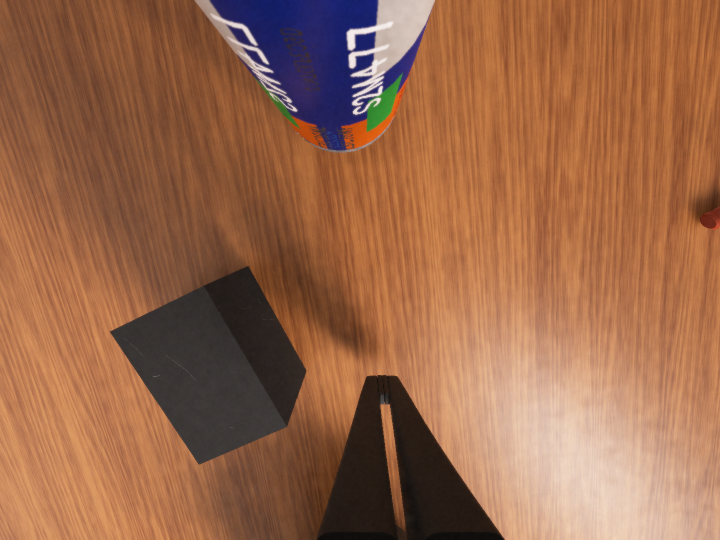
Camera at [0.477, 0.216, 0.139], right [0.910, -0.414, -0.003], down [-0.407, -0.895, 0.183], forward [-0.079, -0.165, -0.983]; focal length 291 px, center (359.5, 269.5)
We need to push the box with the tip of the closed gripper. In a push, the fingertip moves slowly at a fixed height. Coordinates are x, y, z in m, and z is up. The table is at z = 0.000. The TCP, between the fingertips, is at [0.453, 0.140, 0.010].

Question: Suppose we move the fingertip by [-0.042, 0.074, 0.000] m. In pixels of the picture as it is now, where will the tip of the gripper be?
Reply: [231, 279]

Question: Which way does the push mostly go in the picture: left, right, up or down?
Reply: left

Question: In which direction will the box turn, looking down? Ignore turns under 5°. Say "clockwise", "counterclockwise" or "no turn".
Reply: counterclockwise
